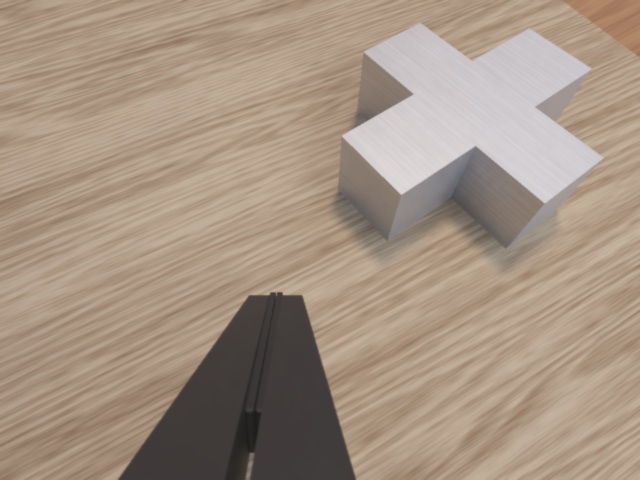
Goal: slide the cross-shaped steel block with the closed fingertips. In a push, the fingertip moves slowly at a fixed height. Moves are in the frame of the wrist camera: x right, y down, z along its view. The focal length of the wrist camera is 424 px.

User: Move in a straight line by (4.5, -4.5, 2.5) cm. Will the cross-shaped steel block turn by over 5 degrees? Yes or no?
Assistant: No

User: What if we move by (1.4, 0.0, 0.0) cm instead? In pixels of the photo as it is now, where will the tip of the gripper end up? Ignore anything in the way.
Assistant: (333, 308)

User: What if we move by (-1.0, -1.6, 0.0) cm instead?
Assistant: (237, 243)
